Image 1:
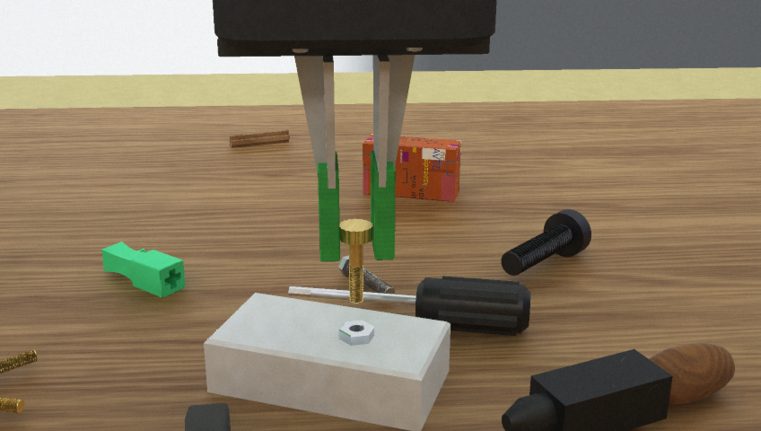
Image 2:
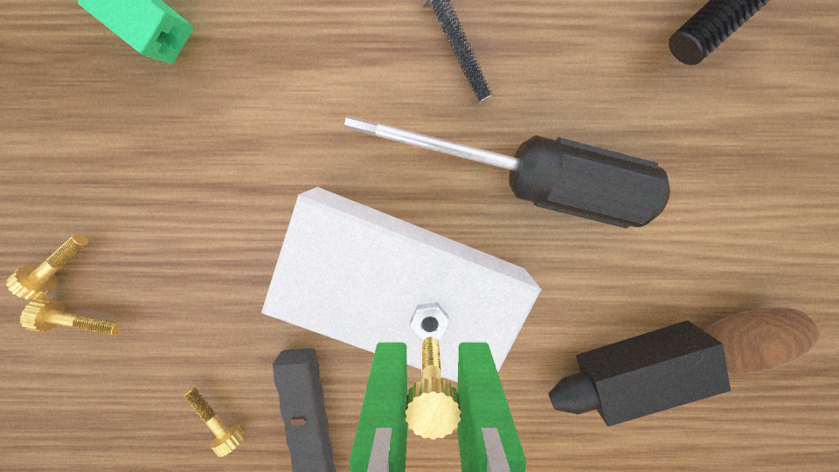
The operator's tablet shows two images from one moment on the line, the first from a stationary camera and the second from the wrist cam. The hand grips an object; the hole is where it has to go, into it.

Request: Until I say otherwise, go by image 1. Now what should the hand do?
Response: It's lined up and straight, so slide it straight in.
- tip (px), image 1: (356, 300)
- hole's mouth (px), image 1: (356, 327)
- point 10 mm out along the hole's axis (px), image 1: (356, 303)
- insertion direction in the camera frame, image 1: [0.00, 0.93, 0.36]
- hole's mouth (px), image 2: (429, 325)
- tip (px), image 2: (430, 343)
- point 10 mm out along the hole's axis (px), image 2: (430, 341)
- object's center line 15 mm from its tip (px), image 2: (431, 375)
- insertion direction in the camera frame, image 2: [0.00, -0.26, 0.97]
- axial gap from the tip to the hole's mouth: 11.0 mm
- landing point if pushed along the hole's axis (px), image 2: (429, 325)
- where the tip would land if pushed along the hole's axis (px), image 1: (356, 327)
